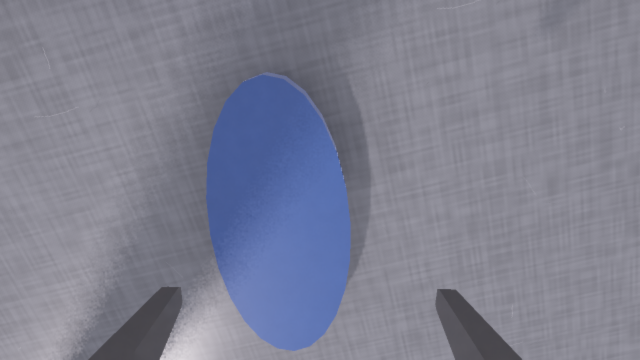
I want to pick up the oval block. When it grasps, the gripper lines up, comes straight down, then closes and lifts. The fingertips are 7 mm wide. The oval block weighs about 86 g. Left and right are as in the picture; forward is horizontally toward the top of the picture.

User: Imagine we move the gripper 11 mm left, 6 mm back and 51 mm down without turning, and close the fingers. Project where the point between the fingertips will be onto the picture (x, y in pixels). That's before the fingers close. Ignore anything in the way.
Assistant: (286, 237)

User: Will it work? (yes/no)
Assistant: no

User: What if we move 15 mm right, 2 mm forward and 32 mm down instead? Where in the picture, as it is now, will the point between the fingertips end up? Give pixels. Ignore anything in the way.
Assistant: (348, 241)

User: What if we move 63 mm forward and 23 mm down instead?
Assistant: (308, 85)

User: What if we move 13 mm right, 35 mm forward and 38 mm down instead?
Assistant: (343, 157)

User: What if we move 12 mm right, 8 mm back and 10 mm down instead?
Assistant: (343, 297)

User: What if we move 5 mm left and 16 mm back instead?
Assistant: (294, 337)

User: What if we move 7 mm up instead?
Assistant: (309, 309)

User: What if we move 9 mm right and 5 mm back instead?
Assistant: (337, 308)
